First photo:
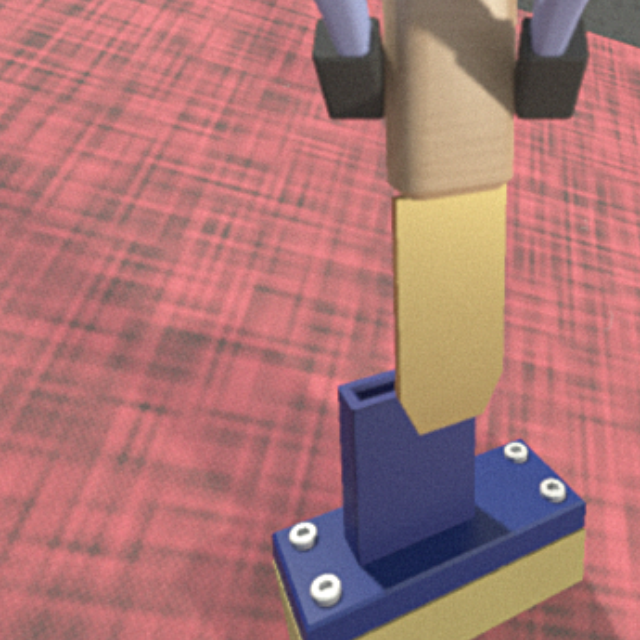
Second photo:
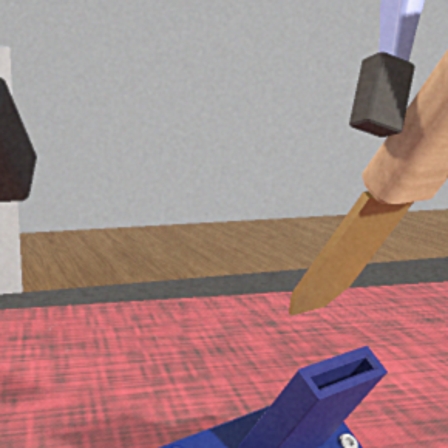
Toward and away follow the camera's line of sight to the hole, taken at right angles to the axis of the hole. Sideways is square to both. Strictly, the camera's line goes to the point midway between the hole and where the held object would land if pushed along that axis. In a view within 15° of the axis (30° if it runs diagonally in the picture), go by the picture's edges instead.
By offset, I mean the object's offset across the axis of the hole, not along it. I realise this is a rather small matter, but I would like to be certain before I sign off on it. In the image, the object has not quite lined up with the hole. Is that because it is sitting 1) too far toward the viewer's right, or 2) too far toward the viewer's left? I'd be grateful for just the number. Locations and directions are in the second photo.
2
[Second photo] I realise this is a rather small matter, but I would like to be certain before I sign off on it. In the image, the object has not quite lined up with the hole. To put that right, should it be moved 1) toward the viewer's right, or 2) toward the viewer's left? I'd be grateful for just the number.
1
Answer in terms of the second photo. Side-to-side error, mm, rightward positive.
-17.4 mm
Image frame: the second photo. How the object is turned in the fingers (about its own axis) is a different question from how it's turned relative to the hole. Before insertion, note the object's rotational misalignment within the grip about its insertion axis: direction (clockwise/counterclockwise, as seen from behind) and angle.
Counterclockwise, 28.4°
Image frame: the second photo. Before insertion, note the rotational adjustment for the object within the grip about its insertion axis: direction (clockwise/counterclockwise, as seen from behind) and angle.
Clockwise, 28.4°
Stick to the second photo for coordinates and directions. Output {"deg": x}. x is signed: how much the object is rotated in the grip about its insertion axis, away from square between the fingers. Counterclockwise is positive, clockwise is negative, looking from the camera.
{"deg": 28.4}
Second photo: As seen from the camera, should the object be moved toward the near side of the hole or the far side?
near
